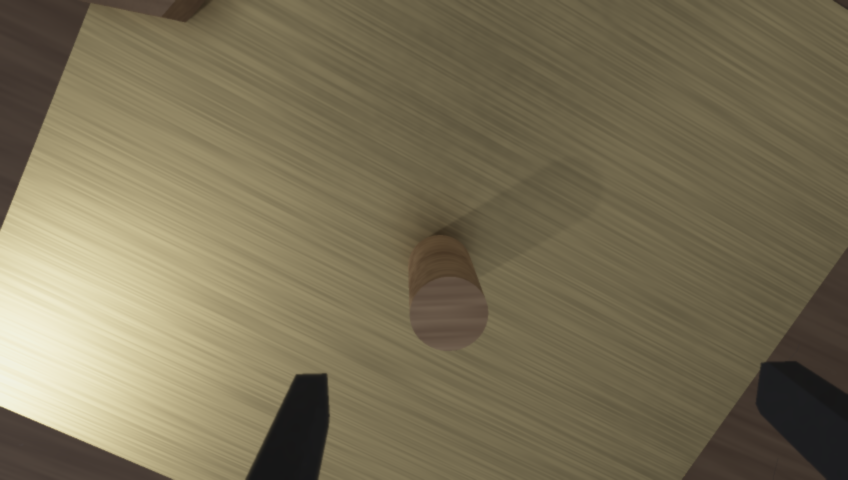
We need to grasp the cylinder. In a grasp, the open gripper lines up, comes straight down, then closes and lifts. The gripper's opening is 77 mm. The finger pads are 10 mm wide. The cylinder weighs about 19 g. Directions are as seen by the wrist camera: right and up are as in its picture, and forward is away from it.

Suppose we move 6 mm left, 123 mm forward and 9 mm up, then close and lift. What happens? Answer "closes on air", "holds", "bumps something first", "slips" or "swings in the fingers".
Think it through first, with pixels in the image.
Open fingertips: [362, 290] and [570, 285]
Their height above the table: 36 mm
Way in: clear.
The fingers overlap it by 21 mm from their tips.
Width at the pads: 26 mm
Once gripped, the pads press on it head-on.
Weight: about 19 g
Center of mass: [443, 287], 2 mm horizontally from the middle of where it's gripped
The pads can hold that.
Answer: holds

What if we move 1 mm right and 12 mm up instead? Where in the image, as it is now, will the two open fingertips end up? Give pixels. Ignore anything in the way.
[331, 325] and [761, 314]

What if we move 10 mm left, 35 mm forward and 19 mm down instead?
[306, 440] and [636, 430]

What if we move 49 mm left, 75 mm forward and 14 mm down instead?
[200, 379] and [461, 372]

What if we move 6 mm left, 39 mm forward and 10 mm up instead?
[327, 315] and [649, 307]
